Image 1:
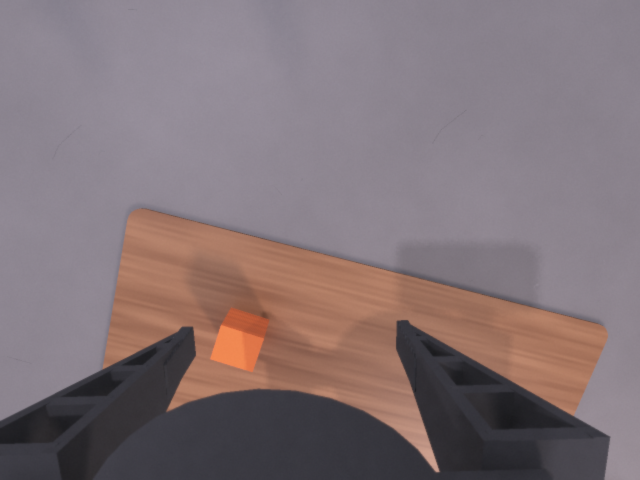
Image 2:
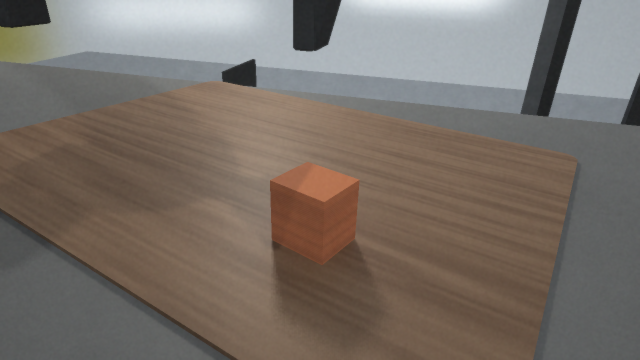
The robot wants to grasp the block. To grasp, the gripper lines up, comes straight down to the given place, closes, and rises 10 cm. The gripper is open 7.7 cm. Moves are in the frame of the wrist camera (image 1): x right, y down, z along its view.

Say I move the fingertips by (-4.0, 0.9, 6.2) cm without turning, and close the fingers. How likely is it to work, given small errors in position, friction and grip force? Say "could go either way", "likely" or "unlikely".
likely
